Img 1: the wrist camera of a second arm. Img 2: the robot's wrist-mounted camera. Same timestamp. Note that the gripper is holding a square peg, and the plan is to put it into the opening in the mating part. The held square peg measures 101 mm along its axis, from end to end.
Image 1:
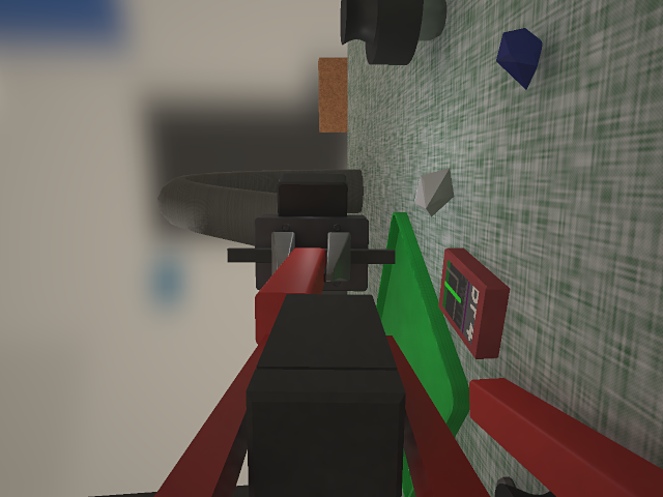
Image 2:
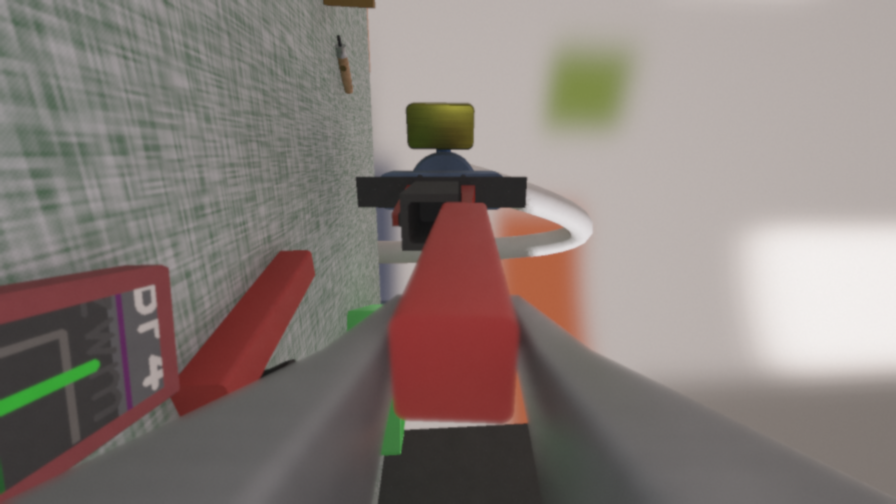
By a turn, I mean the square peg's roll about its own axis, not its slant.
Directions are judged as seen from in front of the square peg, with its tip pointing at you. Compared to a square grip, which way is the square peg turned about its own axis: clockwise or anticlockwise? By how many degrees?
0 deg
